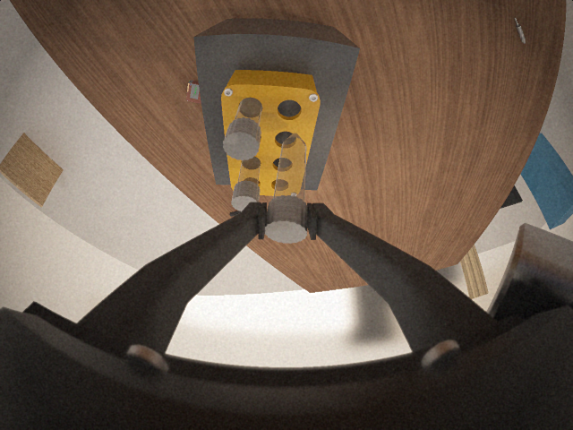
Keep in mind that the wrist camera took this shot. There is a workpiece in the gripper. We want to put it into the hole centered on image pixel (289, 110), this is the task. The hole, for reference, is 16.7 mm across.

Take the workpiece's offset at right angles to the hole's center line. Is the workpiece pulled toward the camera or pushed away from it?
pushed

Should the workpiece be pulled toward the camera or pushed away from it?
pulled

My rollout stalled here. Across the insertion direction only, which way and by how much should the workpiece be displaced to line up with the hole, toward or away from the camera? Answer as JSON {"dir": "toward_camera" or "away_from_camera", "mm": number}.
{"dir": "toward_camera", "mm": 15}

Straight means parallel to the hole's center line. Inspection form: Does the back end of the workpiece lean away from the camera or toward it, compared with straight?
The back end leans 2° toward the camera.

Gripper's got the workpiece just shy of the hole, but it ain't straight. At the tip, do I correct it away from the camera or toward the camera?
Toward

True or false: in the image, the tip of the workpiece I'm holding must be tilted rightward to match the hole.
False

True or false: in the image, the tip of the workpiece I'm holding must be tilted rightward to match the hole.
False

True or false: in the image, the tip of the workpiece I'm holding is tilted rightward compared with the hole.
True

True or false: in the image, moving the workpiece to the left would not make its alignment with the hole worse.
True
